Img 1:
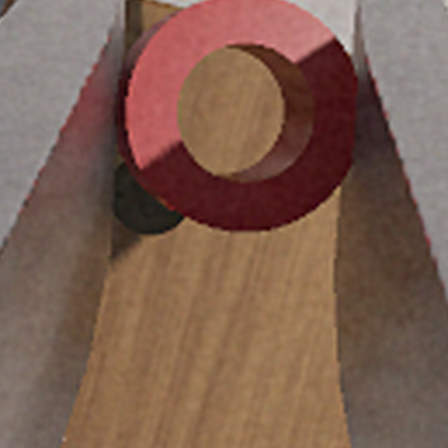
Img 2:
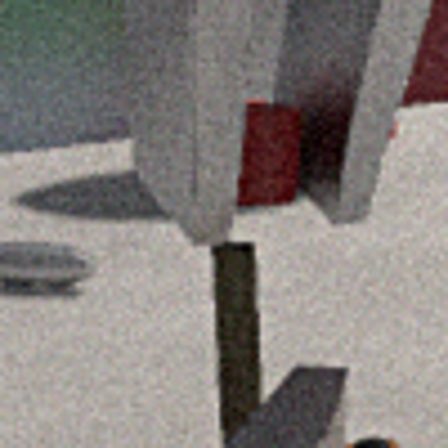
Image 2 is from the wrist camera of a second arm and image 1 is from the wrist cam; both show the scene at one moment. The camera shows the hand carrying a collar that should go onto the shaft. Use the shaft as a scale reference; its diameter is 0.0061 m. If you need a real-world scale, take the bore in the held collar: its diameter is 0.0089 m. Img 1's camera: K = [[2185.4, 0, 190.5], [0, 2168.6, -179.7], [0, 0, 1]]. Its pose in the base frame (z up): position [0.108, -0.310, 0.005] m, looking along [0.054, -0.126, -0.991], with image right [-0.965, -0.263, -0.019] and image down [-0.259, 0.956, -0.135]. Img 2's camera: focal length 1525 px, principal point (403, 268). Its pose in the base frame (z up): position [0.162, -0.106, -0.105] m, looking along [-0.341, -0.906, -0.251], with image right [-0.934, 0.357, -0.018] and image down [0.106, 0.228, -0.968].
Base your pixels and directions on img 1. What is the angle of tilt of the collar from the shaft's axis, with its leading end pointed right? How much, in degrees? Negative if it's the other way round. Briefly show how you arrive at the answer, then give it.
Leading end at (220, 110)
10 mm back along its center line: (239, 111)
If it were straight, that would be at (219, 109)
The difference has a component of 19.5 px right
At about 15.36 px/mm, that's 19.5 / 15.36 = 1.3 mm
Its back end leans asin(1.3 / 10) = 7° that way, so its leading end points left
Answer: -7
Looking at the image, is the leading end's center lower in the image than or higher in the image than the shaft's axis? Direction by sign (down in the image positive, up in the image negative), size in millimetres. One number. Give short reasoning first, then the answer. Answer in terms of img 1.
Leading end at (220, 110), shaft at (151, 193)
Gap along the axis ≈ 5.2 mm
Pushed straight on, it lands at (221, 110)
Its miss has a component of 82.6 px up in the image
Scale that way ≈ 13.98 px/mm
Offset = 82.6 / 13.98 = 5.9 mm
Answer: -5.9
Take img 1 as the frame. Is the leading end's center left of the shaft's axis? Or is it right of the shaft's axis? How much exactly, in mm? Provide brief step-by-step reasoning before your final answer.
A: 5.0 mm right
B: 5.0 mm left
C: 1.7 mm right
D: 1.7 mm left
Leading end at (220, 110), shaft at (151, 193)
Gap along the axis ≈ 5.2 mm
Pushed straight on, it lands at (221, 110)
Its miss has a component of 70.0 px right
Scale that way ≈ 13.92 px/mm
Offset = 70.0 / 13.92 = 5.0 mm
Answer: A
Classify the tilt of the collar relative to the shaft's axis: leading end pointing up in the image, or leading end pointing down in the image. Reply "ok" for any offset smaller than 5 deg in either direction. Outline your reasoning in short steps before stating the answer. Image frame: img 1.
Leading end at (220, 110)
10 mm back along its center line: (239, 111)
If it were straight, that would be at (219, 109)
The difference has a component of 1.9 px down in the image
At about 15.38 px/mm, that's 1.9 / 15.38 = 0.1 mm
Its back end leans asin(0.1 / 10) = 1° that way, so its leading end points up in the image
Answer: ok
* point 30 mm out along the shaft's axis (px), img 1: (132, 210)
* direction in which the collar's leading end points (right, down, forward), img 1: [-0.11, 0.12, 0.99]
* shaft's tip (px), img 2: (233, 246)
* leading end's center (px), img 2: (241, 197)
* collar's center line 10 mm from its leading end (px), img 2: (247, 126)
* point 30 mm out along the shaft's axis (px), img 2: (223, 25)
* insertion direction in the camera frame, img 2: [0.02, 0.97, 0.25]
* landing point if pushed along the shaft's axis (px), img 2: (243, 233)
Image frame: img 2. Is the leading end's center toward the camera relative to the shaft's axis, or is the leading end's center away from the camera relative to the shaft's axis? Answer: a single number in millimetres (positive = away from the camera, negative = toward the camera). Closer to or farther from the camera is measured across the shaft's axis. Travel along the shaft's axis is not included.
7.6
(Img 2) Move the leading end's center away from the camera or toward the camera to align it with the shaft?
toward
